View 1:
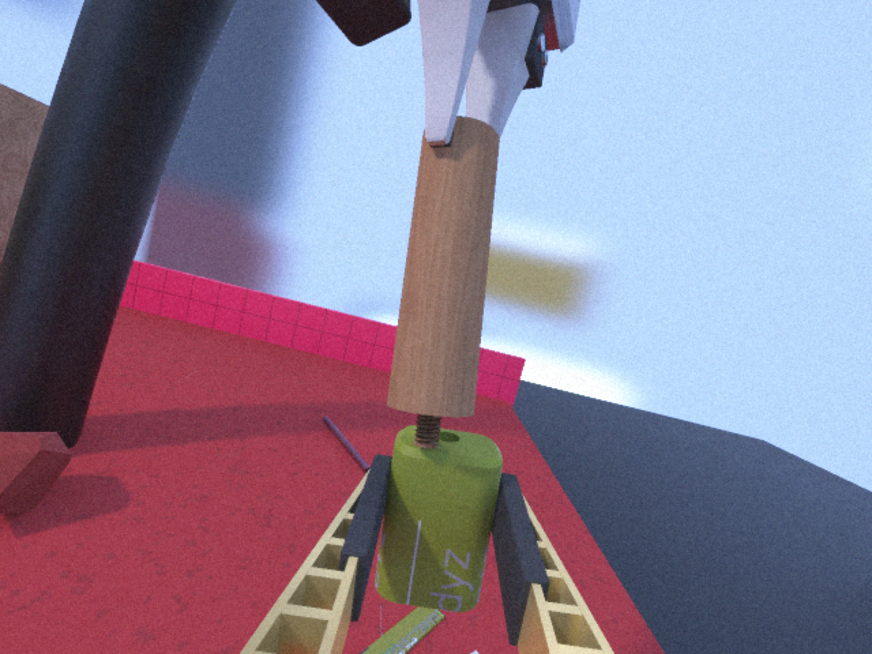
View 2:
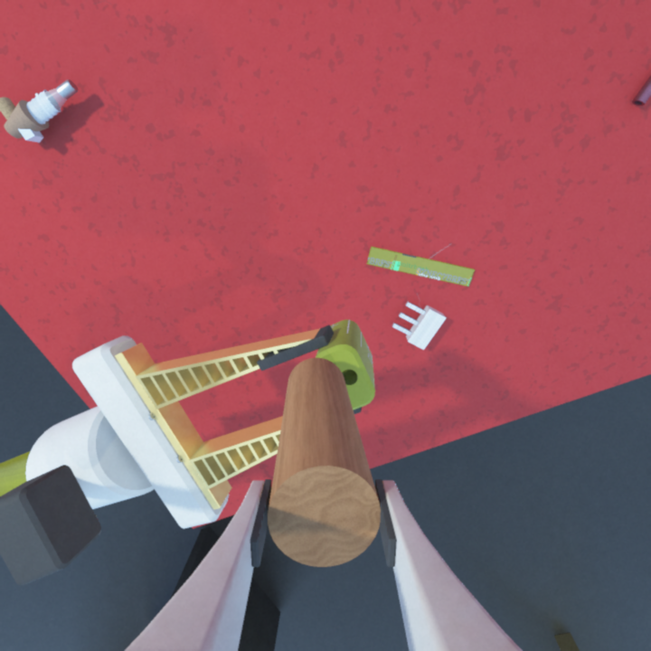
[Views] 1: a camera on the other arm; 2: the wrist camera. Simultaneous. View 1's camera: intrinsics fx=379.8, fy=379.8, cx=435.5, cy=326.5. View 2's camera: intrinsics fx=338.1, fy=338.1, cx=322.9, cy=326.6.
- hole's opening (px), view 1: [447, 436]
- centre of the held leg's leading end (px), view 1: [426, 445]
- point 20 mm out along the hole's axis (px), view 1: [456, 381]
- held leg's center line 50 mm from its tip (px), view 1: [444, 285]
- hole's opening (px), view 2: [349, 377]
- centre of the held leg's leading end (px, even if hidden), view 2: [315, 377]
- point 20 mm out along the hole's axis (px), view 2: [347, 395]
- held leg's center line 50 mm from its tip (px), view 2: [318, 421]
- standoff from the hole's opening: 2.4 mm
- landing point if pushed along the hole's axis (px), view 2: [316, 375]
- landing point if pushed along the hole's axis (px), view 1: [425, 452]
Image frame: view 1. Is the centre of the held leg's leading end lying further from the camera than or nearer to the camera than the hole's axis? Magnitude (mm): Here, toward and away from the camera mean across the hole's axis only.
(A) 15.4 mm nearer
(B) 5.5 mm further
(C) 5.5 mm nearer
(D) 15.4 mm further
A
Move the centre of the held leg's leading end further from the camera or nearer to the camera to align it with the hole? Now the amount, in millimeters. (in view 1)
further, 15.4 mm
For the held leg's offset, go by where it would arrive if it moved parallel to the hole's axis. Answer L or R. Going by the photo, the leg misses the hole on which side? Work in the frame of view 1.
L
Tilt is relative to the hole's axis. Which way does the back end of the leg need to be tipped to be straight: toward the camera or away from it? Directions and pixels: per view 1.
The back end needs to be tipped toward the camera.
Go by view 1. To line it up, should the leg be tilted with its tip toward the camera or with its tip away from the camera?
Tilt it 10.4° with its tip away from the camera.
